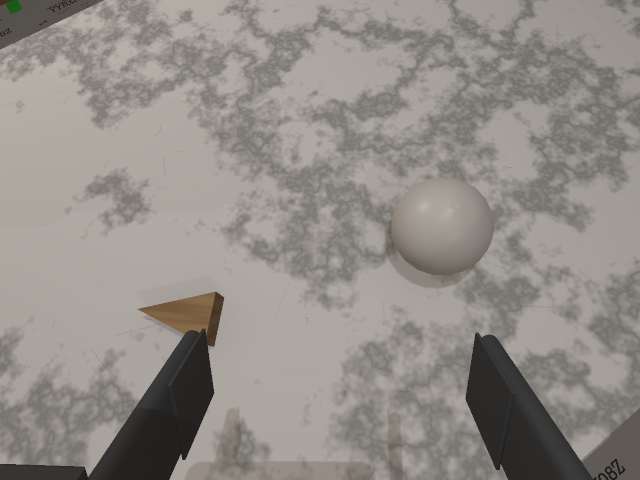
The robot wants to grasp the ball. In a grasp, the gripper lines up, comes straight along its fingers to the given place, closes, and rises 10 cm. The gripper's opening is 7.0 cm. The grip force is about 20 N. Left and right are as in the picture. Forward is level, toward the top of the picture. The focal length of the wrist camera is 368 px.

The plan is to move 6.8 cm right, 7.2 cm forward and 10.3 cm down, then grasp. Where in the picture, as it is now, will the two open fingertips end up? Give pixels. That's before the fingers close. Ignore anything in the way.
[391, 239] and [511, 240]

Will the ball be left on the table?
Yes

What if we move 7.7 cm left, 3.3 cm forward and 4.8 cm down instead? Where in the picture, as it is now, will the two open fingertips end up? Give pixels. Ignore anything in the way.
[80, 286] and [238, 287]

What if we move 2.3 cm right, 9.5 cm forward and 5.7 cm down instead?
[311, 167] and [451, 166]
